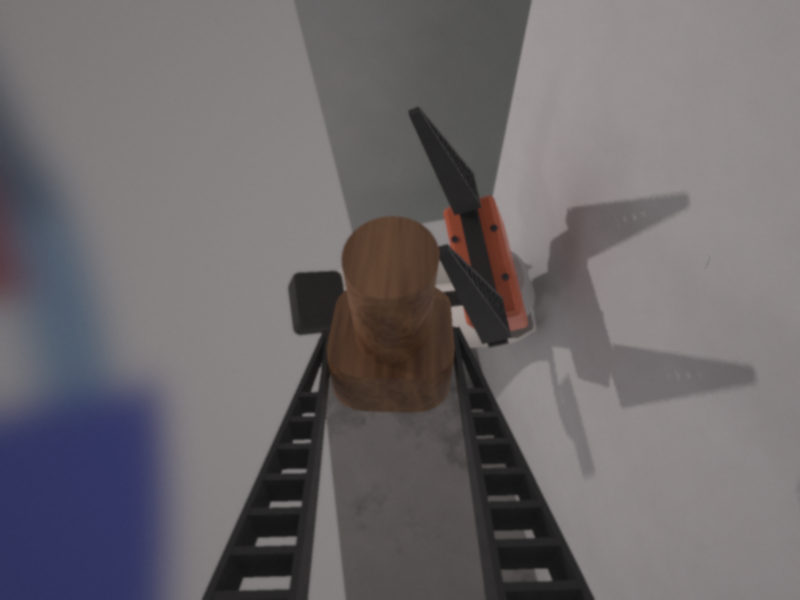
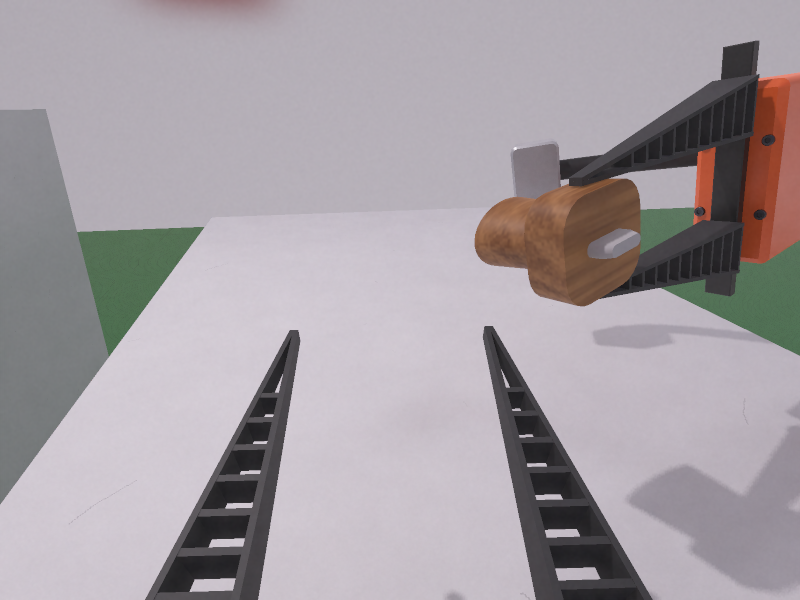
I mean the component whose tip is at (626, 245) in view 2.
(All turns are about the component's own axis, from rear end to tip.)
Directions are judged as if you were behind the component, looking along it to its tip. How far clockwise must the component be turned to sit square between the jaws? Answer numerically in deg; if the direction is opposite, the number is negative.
-3

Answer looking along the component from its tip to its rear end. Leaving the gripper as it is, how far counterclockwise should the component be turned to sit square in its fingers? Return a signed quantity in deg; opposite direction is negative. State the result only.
-3
